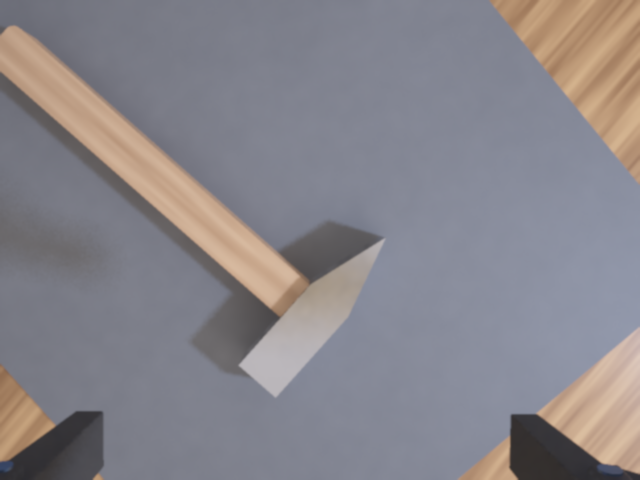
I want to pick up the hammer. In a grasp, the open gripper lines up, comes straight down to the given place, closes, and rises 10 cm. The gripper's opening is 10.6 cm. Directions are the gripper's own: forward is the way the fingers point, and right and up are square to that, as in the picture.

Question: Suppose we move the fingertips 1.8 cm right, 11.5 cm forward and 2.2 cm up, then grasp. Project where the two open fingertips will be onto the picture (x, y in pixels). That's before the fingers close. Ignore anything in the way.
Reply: [233, 295] and [465, 298]

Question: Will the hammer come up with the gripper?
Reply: Yes

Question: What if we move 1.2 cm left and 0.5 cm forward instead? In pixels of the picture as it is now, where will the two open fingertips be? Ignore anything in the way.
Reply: [64, 432] and [460, 434]

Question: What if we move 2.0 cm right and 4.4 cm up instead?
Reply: [180, 272] and [590, 276]

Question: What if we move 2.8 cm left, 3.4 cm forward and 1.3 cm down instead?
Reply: [53, 436] and [386, 438]

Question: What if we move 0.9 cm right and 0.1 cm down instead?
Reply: [140, 444] and [545, 446]

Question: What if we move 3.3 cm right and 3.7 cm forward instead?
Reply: [247, 396] and [572, 398]
